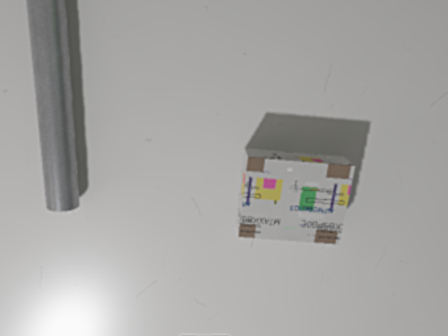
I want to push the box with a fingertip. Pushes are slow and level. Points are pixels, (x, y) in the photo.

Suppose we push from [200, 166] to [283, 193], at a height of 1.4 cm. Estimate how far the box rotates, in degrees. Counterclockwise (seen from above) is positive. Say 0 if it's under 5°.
0
